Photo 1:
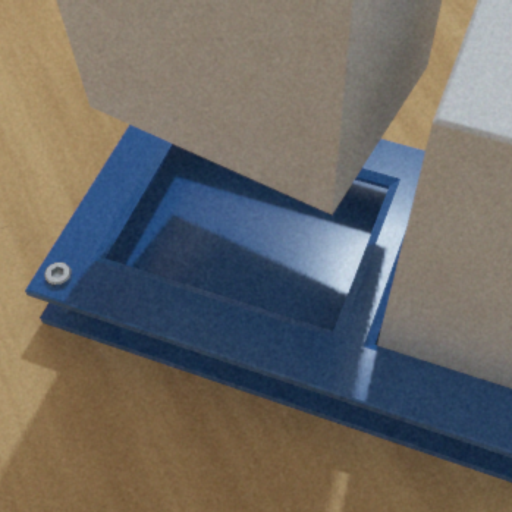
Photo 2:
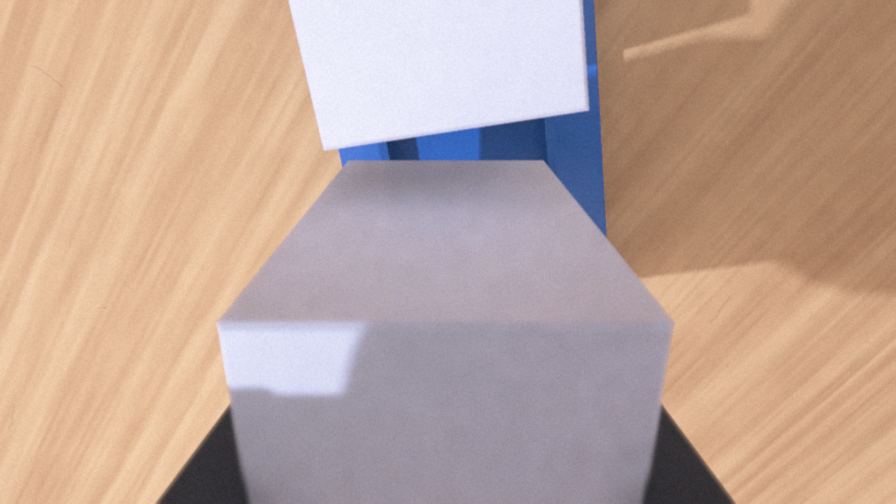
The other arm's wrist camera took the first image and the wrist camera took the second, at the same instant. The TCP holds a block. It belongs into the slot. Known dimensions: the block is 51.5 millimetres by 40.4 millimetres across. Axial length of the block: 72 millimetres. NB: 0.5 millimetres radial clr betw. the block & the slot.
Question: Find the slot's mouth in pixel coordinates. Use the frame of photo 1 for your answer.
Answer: (251, 217)
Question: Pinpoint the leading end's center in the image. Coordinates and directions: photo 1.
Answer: (261, 88)
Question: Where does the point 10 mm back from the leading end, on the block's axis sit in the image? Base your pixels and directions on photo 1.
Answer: (259, 46)
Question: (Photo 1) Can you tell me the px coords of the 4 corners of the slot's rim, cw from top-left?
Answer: (181, 123), (390, 182), (333, 328), (104, 255)
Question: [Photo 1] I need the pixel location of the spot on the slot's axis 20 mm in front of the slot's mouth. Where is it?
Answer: (248, 155)
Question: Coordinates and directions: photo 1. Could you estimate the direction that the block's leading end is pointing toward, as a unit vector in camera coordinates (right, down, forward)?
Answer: [0.00, 0.44, 0.90]
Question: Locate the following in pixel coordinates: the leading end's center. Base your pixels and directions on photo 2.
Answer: (445, 274)
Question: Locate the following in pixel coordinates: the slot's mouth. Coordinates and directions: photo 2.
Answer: (477, 226)
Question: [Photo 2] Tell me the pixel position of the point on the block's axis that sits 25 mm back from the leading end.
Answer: (445, 327)
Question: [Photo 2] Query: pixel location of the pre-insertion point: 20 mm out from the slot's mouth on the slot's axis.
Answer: (479, 252)
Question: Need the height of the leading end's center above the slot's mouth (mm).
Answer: 30.3 mm
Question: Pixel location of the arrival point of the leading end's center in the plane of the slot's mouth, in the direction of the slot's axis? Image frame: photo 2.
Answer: (449, 230)
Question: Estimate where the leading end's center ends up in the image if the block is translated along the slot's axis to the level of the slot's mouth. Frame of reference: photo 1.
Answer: (263, 192)
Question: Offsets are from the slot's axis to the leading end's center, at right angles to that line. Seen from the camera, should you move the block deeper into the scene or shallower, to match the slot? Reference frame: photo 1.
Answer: Shallower
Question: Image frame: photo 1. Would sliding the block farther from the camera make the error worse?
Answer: Yes
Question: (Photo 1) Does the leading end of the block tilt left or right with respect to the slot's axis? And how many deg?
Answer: right, 1 degree
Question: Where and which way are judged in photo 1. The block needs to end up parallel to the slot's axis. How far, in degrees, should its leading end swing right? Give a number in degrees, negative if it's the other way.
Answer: -1
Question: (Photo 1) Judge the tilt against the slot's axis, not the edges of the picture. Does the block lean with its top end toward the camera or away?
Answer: toward
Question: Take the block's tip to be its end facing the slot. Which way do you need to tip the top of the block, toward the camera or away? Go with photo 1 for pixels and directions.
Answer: away
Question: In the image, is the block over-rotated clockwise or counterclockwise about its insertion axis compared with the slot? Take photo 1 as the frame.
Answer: clockwise
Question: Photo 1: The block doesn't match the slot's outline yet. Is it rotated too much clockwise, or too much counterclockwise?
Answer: It's rotated too much clockwise.
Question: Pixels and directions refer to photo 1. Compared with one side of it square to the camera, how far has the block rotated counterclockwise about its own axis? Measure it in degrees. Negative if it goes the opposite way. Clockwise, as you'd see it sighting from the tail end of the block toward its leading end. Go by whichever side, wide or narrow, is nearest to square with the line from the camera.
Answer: -31
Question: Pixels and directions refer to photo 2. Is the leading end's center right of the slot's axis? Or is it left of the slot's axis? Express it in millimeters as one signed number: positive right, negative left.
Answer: -7.7
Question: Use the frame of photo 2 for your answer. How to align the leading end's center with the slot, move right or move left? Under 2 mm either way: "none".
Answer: right
